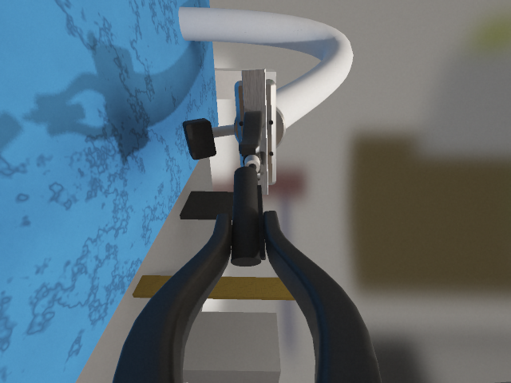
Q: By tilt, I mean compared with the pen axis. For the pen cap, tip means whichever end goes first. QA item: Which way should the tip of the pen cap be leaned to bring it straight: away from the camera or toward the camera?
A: The tip should be leaned 29° away from the camera.
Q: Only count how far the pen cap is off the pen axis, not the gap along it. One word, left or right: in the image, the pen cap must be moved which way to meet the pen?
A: right
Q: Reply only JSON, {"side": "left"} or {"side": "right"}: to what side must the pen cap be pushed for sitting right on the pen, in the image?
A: {"side": "right"}
